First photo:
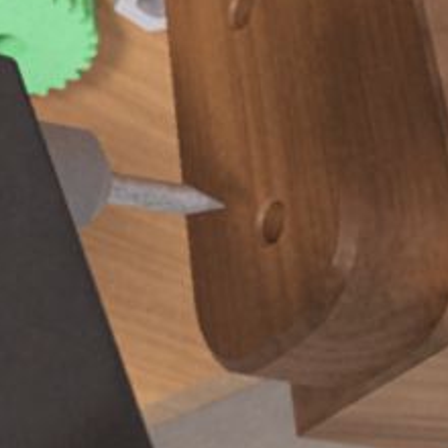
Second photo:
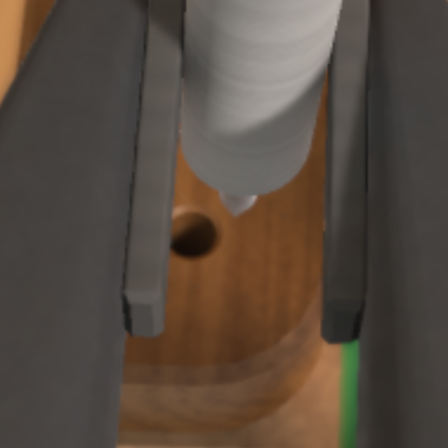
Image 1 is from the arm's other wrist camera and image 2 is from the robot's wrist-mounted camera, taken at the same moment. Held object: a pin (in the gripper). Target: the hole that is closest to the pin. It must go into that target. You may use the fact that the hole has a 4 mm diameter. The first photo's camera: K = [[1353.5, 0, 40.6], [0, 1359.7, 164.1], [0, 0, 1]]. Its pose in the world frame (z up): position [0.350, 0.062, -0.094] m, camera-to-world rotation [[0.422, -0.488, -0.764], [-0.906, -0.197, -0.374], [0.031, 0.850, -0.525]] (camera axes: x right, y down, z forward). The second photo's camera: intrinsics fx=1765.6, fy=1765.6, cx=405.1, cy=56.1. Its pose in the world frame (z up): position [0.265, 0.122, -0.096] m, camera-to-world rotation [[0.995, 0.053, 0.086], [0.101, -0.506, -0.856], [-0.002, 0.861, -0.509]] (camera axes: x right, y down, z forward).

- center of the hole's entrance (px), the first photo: [270, 221]
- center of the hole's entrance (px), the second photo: [191, 232]
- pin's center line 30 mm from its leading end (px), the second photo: [259, 29]
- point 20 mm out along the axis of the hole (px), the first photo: [74, 179]
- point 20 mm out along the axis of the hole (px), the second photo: [189, 108]
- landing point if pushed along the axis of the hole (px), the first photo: [293, 221]
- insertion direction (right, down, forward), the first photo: [0.91, 0.20, 0.37]
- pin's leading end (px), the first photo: [222, 205]

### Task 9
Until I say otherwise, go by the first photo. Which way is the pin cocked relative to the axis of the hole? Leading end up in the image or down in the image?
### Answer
up

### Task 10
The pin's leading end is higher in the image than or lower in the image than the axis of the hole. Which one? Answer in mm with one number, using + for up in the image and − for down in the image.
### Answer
0.5

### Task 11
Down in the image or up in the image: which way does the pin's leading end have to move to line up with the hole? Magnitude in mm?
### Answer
down, 0.5 mm
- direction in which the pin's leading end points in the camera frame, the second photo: [-0.13, 0.44, 0.89]
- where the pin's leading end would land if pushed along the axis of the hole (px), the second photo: [233, 254]
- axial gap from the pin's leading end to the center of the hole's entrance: 7.3 mm

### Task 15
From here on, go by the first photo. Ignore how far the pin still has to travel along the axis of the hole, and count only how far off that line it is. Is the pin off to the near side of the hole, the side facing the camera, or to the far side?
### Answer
near

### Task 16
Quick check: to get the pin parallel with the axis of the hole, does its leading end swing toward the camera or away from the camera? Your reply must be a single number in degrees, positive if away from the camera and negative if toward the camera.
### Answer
-4

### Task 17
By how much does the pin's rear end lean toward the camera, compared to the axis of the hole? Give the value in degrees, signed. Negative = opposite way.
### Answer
4
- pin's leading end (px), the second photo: [235, 214]
